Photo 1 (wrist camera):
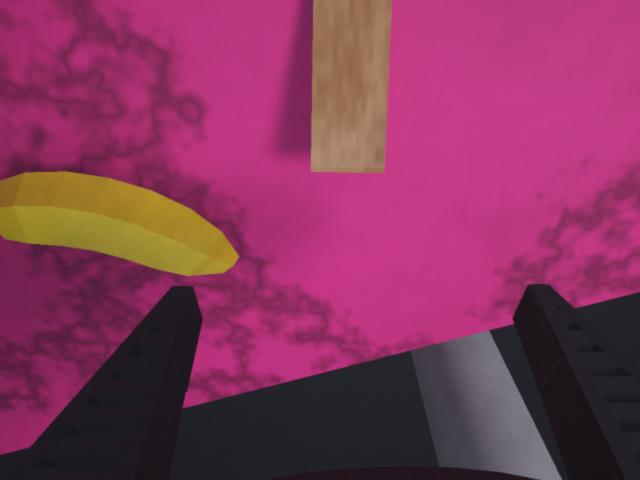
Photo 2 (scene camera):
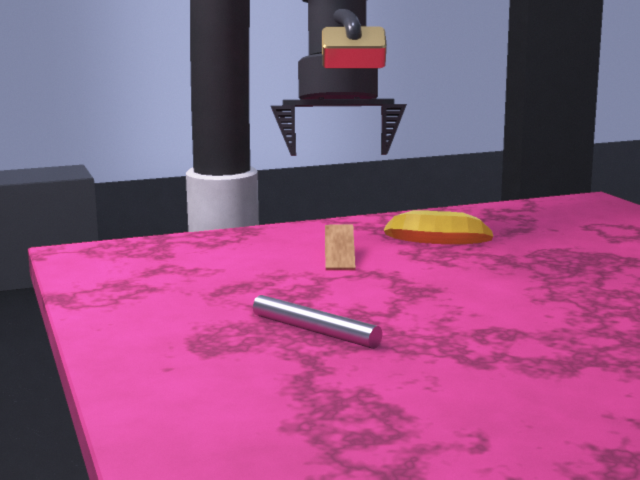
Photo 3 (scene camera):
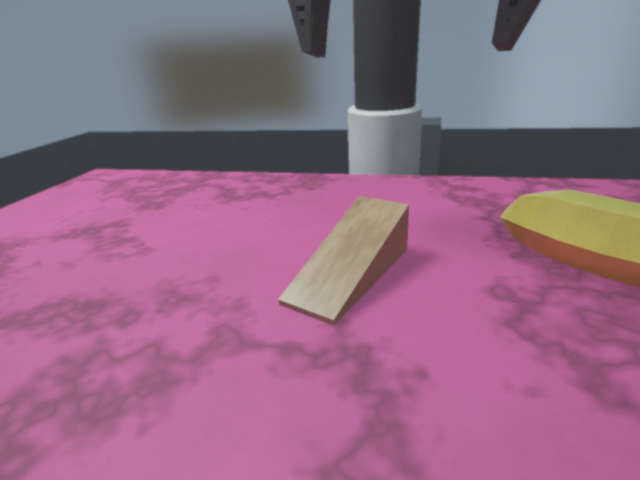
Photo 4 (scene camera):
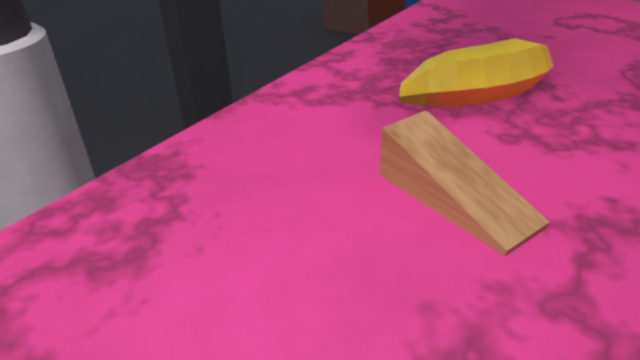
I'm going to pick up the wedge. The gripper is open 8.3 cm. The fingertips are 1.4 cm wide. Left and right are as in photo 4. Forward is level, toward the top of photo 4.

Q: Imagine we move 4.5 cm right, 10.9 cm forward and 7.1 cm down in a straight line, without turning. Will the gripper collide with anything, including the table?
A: No.
